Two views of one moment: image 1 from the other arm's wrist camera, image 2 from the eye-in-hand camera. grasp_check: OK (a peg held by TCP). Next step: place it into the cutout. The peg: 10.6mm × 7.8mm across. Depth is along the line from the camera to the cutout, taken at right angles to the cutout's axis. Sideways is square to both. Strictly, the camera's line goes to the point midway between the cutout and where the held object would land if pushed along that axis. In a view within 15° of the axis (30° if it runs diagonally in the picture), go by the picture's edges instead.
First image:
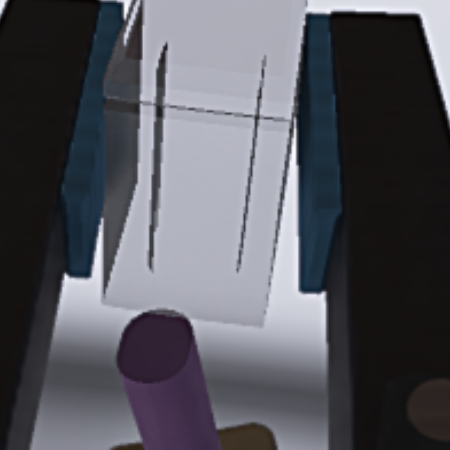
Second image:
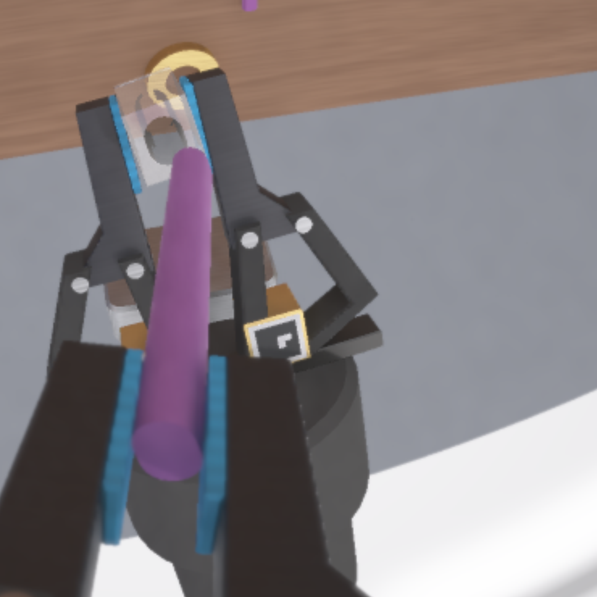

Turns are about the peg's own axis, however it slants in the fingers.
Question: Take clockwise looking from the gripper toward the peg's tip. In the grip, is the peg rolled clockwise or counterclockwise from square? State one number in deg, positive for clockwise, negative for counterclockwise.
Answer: -22

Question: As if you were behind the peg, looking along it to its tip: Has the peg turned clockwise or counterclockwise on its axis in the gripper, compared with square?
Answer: Counterclockwise

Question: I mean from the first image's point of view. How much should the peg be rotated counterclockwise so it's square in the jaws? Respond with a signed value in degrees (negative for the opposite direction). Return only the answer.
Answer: +22

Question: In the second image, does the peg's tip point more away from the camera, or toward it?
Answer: Away

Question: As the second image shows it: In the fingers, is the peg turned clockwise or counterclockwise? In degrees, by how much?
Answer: Counterclockwise, 22°
